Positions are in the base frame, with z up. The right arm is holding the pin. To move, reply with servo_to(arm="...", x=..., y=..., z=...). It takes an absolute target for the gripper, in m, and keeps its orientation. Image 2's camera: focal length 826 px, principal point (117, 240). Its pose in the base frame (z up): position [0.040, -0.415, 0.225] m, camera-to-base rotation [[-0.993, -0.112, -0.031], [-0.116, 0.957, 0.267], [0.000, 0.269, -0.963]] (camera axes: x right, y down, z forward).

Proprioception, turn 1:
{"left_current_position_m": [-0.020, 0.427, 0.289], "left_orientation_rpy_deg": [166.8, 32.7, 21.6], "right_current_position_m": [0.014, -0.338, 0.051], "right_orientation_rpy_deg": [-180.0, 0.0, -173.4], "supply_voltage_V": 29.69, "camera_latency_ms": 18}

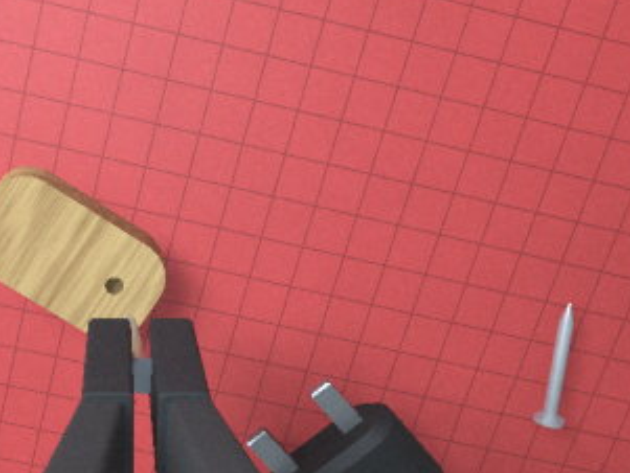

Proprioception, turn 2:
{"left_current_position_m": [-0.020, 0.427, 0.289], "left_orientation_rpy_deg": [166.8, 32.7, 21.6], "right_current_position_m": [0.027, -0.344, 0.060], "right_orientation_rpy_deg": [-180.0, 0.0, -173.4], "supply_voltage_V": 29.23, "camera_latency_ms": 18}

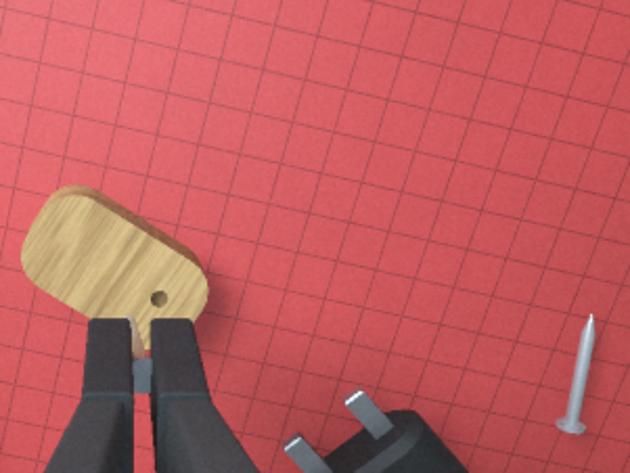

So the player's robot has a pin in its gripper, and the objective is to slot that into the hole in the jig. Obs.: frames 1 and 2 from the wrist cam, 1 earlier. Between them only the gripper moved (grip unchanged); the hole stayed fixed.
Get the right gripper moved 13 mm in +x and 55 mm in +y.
servo_to(arm="right", x=0.040, y=-0.289, z=0.060)

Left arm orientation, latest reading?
[166.8, 32.7, 21.6]
